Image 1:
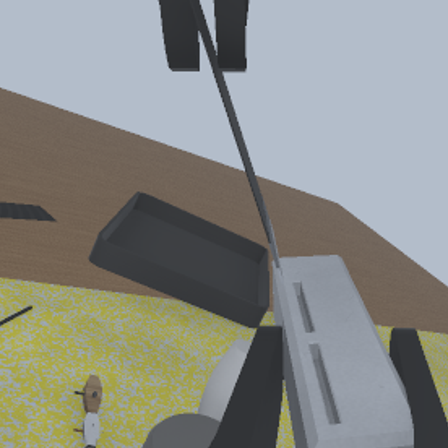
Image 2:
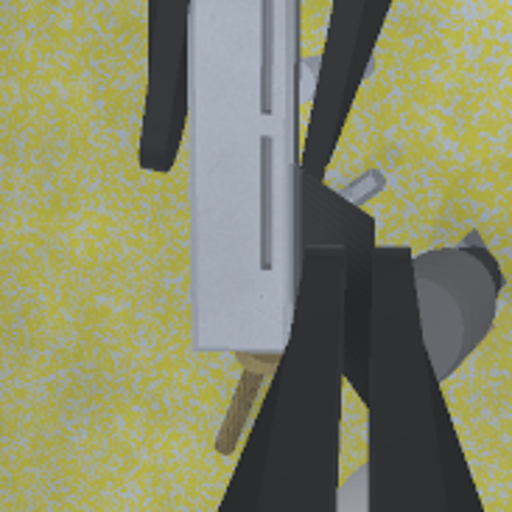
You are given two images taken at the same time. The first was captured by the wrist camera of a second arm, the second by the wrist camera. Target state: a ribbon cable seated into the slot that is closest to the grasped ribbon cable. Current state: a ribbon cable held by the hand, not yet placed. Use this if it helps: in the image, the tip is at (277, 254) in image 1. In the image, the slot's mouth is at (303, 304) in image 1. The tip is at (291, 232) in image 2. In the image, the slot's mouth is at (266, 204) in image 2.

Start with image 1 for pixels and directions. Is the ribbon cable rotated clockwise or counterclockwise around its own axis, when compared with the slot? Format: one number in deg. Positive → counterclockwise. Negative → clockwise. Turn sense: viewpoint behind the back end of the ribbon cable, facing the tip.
0
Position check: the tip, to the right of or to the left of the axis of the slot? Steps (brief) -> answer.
Tip at (277, 254), slot at (303, 304)
Gap along the axis ≈ 12.1 mm
Pushed straight in, it lands at (278, 303)
Its miss has a component of 24.6 px left
Scale that way ≈ 4.35 px/mm
Offset = 24.6 / 4.35 = 5.7 mm
So: Left
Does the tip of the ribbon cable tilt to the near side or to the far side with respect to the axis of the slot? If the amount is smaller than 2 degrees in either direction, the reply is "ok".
Far side
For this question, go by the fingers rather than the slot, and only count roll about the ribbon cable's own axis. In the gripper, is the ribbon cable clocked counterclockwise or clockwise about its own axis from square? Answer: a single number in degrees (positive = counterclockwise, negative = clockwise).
+1
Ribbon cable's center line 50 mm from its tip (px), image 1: (201, 21)
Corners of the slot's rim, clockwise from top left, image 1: (293, 281), (300, 280), (314, 331), (306, 332)
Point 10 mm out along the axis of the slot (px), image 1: (302, 264)
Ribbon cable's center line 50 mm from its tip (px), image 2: (362, 305)
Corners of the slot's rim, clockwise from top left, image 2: (261, 137), (271, 137), (270, 270), (261, 269)
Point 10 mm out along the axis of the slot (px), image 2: (261, 221)
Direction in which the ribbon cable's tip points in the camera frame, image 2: [-0.30, -0.10, 0.95]
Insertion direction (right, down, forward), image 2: [-0.05, -0.23, 0.97]
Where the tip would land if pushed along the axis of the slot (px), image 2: (295, 211)
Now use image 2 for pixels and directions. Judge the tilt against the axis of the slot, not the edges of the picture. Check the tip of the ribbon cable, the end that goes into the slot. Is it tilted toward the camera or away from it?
Away from it
